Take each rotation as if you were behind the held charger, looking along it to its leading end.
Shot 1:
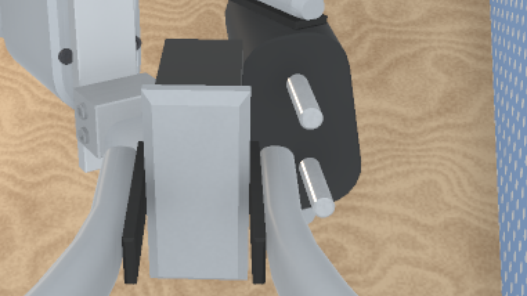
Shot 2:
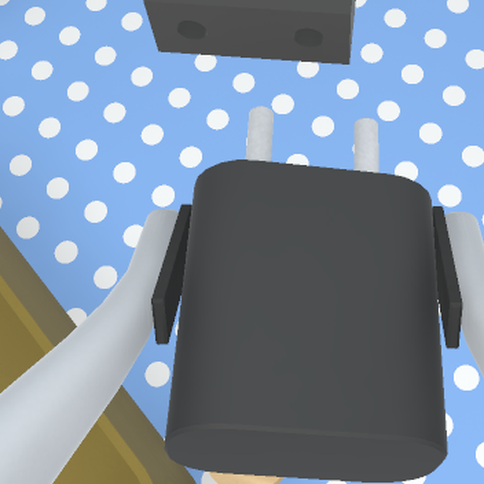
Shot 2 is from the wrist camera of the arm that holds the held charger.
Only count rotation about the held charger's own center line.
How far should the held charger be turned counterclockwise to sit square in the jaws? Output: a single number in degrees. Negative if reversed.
9

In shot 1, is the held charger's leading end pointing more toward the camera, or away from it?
Toward
